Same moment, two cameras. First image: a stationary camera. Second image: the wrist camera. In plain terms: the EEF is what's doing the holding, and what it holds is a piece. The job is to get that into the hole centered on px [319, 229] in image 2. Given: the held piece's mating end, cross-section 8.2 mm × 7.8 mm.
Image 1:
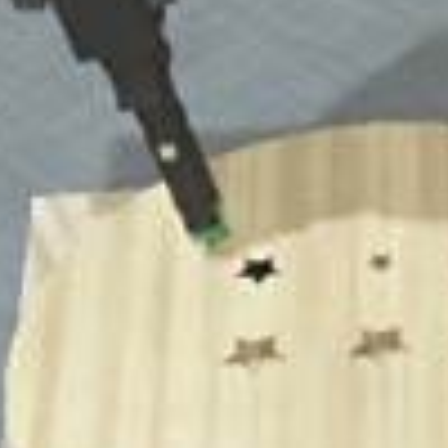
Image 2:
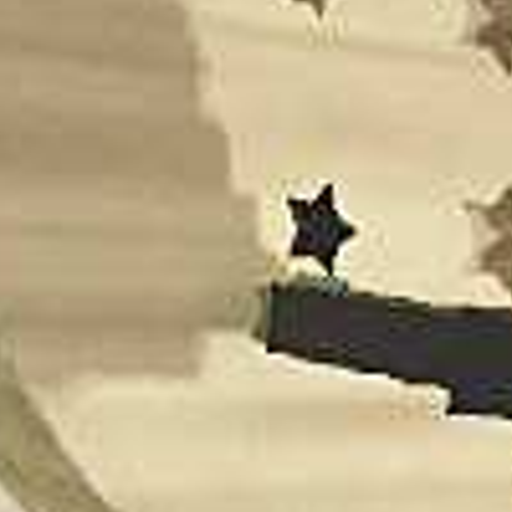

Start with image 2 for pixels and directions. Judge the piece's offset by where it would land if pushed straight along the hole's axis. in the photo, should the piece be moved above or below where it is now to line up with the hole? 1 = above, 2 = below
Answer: 1
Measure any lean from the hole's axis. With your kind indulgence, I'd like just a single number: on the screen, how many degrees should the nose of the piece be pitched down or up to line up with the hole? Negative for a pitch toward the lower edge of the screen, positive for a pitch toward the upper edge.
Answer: -9°
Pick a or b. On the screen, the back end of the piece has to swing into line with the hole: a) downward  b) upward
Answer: b
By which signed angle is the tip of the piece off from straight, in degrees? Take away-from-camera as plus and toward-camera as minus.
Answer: +3°
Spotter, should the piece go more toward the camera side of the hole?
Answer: No
